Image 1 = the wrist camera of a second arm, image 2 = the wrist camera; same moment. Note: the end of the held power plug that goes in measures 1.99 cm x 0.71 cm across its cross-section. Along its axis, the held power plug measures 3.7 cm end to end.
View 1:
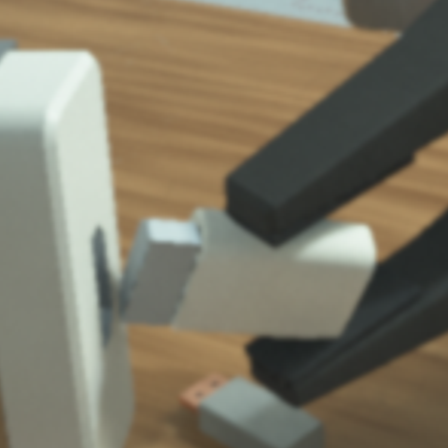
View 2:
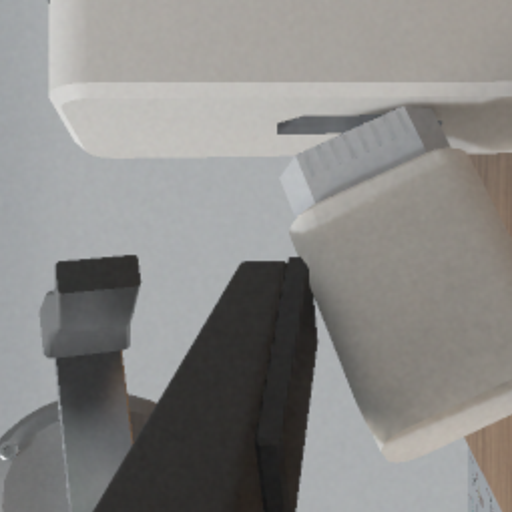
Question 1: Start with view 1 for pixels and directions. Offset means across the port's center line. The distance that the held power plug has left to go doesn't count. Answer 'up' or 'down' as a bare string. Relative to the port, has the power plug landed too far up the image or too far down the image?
up

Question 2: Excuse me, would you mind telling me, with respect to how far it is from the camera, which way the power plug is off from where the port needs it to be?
Too far from the camera

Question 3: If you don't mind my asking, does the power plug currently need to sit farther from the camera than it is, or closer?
closer

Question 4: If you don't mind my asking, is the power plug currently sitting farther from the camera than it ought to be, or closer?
farther

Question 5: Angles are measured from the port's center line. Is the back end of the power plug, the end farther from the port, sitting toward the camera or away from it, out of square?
Away from it

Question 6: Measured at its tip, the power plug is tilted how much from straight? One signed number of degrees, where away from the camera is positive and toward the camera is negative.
-27°

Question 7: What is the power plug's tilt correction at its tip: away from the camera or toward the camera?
The tip needs 27° away from the camera.

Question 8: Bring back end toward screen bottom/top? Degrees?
Toward screen top, 2°
